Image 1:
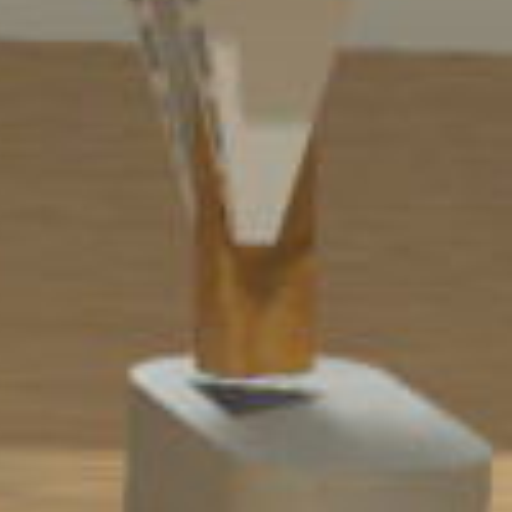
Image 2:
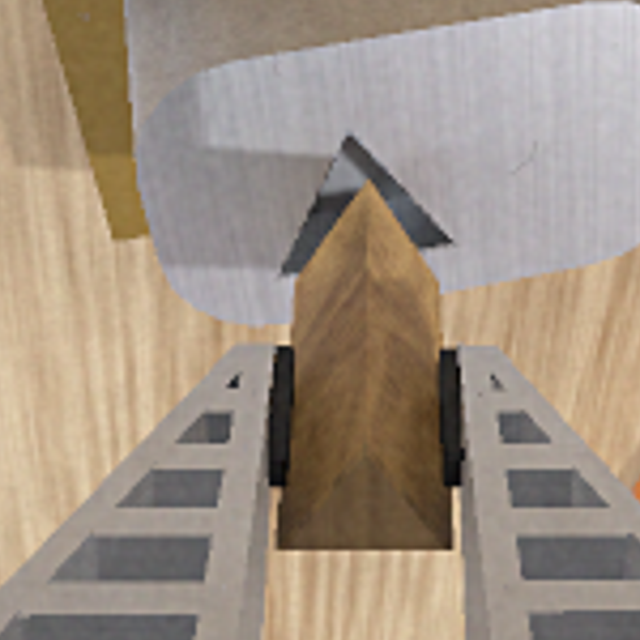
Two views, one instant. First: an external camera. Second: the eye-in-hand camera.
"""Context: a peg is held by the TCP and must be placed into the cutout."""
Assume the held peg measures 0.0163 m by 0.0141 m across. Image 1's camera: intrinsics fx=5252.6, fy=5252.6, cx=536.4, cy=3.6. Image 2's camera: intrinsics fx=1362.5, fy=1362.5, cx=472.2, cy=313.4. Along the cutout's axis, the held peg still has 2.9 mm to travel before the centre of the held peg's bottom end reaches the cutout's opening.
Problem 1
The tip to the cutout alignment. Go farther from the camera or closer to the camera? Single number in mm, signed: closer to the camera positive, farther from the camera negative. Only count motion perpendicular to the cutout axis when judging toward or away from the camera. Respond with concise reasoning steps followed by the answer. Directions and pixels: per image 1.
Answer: Image 1: tip at x=242, y=375, cutout at x=252, y=396
Image 2: tip at x=367, y=246, cutout at x=361, y=220
Let g be the gap along the axis, d the offset away from image 1's camera, and s the offset to the right in image 1
s ≈ -1.3 mm
In image 1 it looks 2.7 mm out along the axis: 0.97 g + 0.23 d = 2.7
In image 2 it looks -0.1 mm across the axis (right is positive): -0.9 d + 0.44 s = -0.1
Solving: g = 2.9 mm, d = -0.5 mm
Final answer: -0.5
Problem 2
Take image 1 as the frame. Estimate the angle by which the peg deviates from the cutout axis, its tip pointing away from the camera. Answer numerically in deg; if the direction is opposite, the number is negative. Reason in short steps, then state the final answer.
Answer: If it were straight, the peg would be seen about 77° from end-on
It's seen about 86° from end-on
Its rear end leans 86 - 77 = 9° farther from the camera, so its tip points closer to the camera
Final answer: -9
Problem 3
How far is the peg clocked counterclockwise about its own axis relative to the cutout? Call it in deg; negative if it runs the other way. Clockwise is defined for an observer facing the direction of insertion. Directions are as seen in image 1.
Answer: -7
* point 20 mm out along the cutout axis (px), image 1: x=260, y=245
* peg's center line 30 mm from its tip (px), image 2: x=366, y=442
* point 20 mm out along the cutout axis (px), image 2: x=394, y=336
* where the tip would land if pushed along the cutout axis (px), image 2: x=363, y=231
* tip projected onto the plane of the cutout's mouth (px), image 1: x=241, y=397
